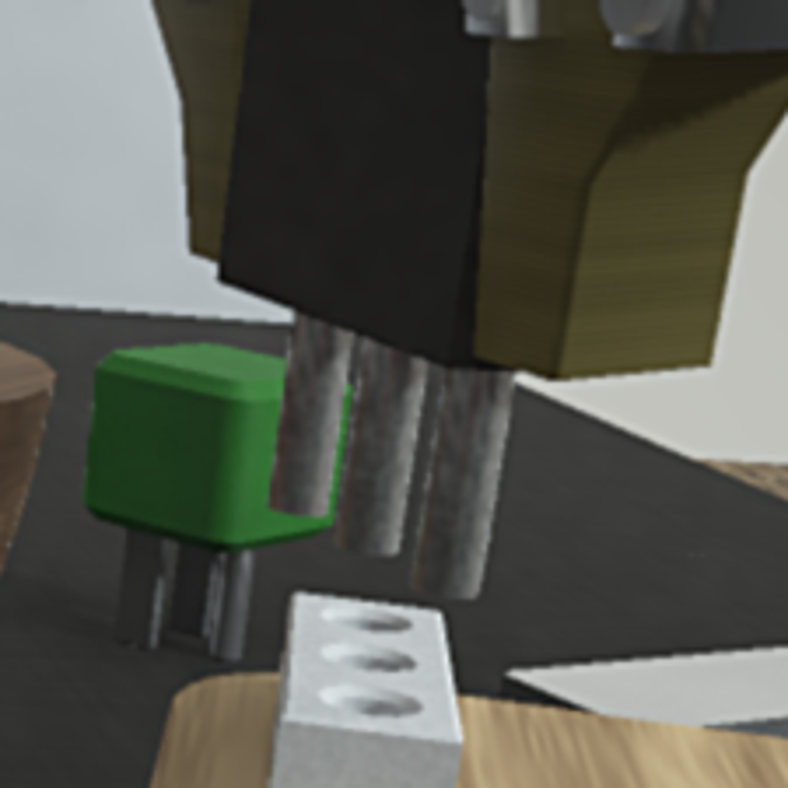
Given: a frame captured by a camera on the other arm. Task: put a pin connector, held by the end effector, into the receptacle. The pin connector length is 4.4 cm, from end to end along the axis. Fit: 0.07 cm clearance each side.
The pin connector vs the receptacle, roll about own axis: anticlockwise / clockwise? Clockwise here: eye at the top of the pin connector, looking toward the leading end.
anticlockwise

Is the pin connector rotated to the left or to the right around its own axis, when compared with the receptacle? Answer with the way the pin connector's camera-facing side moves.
right

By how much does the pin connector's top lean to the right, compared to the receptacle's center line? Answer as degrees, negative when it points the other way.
0

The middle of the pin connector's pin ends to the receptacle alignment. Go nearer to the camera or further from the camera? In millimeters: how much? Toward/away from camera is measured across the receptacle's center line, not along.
3 mm further

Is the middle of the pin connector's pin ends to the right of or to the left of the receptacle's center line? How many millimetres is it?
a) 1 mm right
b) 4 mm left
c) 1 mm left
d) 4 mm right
c

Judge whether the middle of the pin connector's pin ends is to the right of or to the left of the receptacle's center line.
left
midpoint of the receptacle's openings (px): [369, 657]
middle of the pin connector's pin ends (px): [366, 547]
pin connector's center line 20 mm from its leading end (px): [407, 275]
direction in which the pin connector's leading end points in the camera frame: [-0.10, 0.93, 0.35]
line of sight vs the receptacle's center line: 75 deg
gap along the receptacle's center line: 9 mm
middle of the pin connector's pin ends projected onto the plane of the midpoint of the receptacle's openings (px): [348, 665]
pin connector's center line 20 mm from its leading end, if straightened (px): [407, 275]
